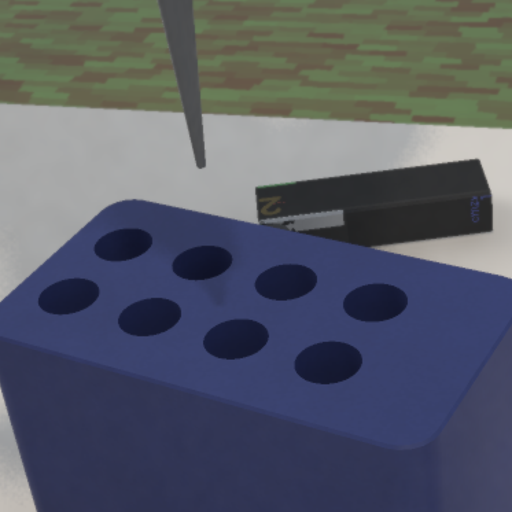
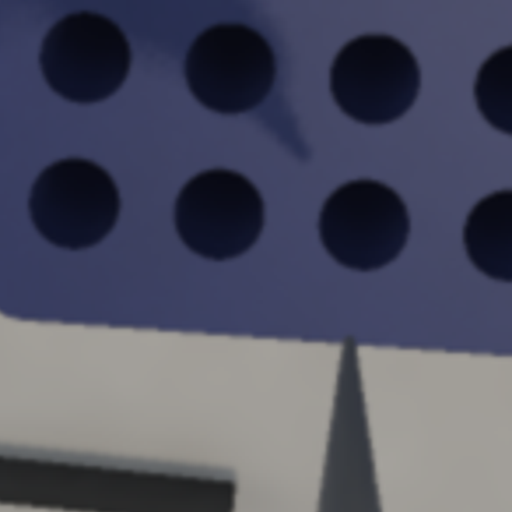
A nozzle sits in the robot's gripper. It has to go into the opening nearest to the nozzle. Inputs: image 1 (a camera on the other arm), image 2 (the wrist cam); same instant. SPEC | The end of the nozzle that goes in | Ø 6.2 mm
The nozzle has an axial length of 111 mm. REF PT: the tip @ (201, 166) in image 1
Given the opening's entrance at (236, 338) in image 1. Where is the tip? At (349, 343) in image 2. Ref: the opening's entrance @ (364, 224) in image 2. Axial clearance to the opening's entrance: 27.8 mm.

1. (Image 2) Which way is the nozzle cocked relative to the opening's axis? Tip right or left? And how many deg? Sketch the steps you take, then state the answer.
Tip at (349, 343)
20 mm back along its center line: (349, 462)
If it were straight, that would be at (347, 463)
The difference has a component of 1.3 px right
At about 13.23 px/mm, that's 1.3 / 13.23 = 0.1 mm
Its rear end leans asin(0.1 / 20) = 0° that way
Answer: 0°

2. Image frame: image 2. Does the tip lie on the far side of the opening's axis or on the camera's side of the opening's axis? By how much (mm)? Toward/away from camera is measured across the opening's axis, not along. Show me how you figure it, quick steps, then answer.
Image 2: tip at (349, 343), opening at (364, 224)
Image 1: tip at (201, 166), opening at (236, 338)
Let g be the gap along the axis, d the offset away from image 2's camera, and s the offset to the right in image 2
s ≈ -1.4 mm
In image 2 it looks 9.4 mm out along the axis: 0.36 g + 0.93 d + 0.01 s = 9.4
In image 1 it looks 23.0 mm out along the axis: 0.8 g - 0.51 d - 0.32 s = 23.0
Solving: g = 27.8 mm, d = -0.6 mm
Answer: camera's side, 0.6 mm
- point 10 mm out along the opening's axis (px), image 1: (226, 281)
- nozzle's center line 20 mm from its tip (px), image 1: (179, 25)
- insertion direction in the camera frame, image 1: [0.11, 0.81, 0.58]
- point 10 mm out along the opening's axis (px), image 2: (364, 265)
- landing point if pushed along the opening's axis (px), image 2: (350, 218)
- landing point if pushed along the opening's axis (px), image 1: (229, 334)

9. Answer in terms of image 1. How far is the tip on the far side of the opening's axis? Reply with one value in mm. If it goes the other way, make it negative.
1.3

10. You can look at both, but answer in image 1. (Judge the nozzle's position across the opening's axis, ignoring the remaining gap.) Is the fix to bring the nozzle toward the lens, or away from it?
Toward the lens, 1.3 mm.
